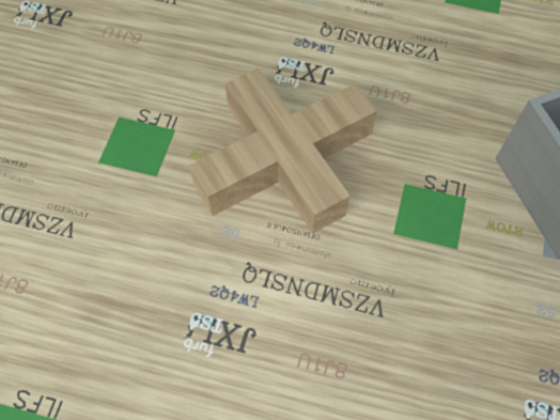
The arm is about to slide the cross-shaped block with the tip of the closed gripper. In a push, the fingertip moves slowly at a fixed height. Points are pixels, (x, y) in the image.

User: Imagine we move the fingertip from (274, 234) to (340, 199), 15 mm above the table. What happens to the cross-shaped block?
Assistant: It slides, and turns counterclockwise by about 25° (seen from above).
